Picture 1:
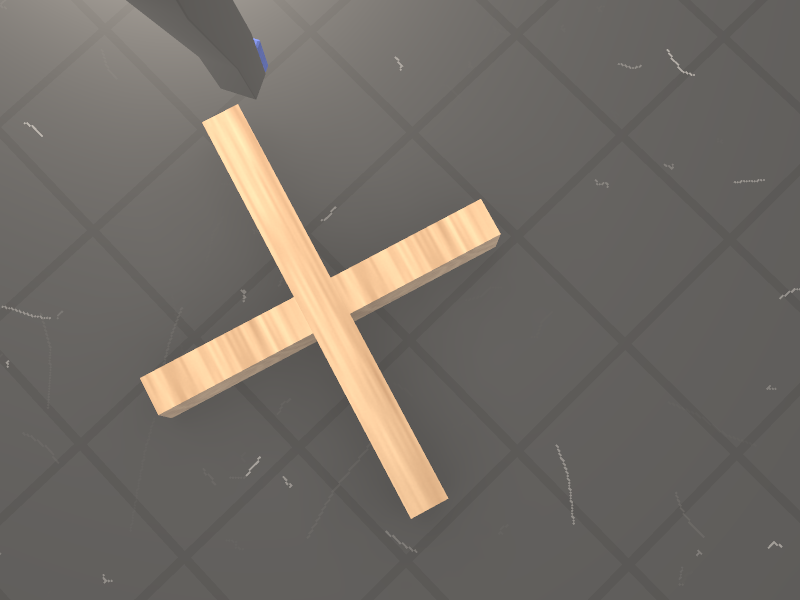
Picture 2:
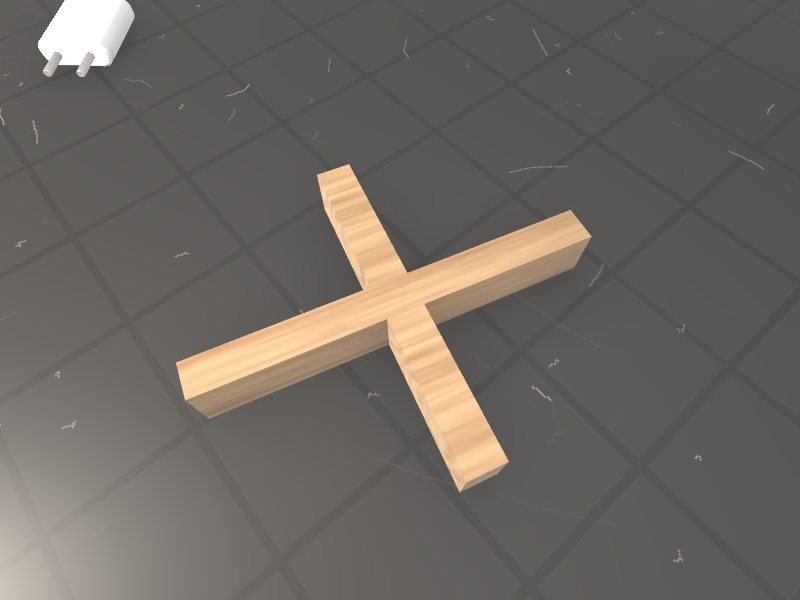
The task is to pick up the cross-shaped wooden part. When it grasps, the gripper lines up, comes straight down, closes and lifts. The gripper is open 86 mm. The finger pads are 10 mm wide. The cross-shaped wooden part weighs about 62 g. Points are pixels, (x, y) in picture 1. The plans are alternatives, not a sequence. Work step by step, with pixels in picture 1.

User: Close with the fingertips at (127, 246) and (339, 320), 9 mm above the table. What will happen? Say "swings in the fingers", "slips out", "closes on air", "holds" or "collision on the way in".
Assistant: Way in: a finger hits the cross-shaped wooden part at (344, 304).
Answer: collision on the way in

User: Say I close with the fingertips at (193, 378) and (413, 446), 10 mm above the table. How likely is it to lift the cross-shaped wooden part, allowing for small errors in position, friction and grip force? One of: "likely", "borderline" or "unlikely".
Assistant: Way in: a finger hits the cross-shaped wooden part at (177, 386).
Answer: unlikely

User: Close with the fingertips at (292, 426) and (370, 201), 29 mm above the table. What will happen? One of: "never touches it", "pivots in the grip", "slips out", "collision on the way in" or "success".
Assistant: Way in: clear.
Between the pads: nothing. They close 5 mm short of it.
Answer: never touches it
